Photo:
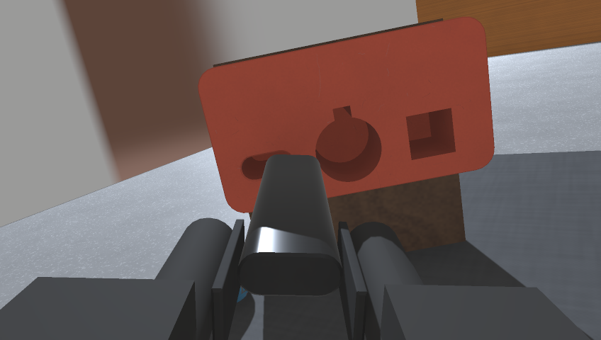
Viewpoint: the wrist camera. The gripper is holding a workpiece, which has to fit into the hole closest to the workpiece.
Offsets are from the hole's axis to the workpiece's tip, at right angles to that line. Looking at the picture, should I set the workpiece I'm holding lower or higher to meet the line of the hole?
lower
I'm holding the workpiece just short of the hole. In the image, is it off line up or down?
up
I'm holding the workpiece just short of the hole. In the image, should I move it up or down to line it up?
down
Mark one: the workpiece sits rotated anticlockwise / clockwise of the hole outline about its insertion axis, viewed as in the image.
clockwise
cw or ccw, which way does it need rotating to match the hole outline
ccw
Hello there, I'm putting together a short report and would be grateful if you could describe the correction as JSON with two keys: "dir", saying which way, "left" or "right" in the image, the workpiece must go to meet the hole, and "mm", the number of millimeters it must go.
{"dir": "left", "mm": 11}
